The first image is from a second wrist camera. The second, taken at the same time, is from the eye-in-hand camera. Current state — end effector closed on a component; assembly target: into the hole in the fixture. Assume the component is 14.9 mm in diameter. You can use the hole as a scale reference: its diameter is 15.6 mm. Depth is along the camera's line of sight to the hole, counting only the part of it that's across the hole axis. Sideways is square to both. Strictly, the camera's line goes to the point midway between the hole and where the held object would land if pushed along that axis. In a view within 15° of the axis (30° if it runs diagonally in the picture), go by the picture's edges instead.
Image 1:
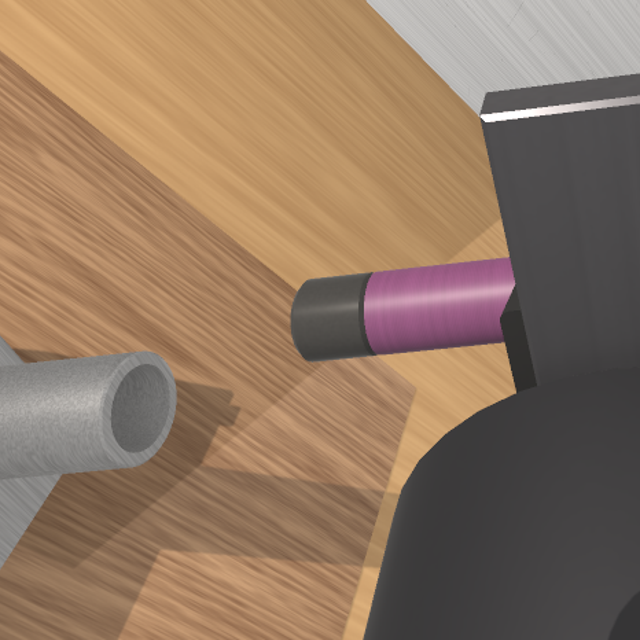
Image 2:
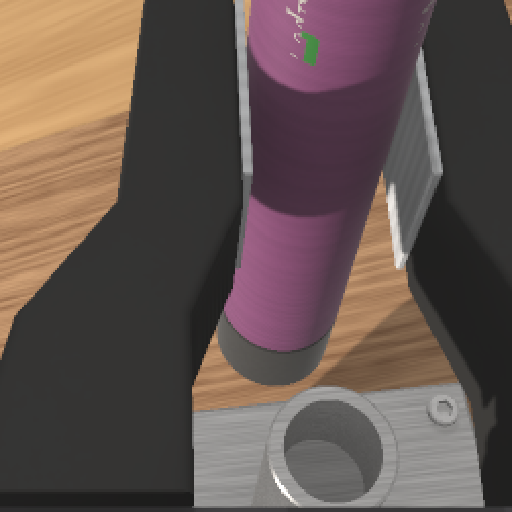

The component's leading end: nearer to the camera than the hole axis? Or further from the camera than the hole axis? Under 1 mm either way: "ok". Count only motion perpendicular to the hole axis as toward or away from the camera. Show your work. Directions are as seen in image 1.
Image 1: leading end at (307, 320), hole at (142, 407)
Image 2: leading end at (271, 333), hole at (333, 450)
Let g be the gap along the axis, d the offset away from image 1's camera, and s the offset downward in image 1
s ≈ -12.5 mm
In image 1 it looks 24.6 mm out along the axis: 0.81 g + 0.59 d + 0.03 s = 24.6
In image 2 it looks 9.9 mm out along the axis: 0.31 g + 0.92 d - 0.25 s = 9.9
Solving: g = 33.8 mm, d = -4.0 mm
=> nearer
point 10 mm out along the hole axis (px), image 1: (193, 402)
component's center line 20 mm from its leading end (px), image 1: (413, 309)
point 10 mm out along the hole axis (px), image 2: (341, 430)
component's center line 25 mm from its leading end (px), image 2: (288, 253)
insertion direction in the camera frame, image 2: [0.00, 0.59, 0.81]
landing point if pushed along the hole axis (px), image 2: (255, 414)
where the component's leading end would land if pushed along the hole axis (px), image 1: (132, 339)
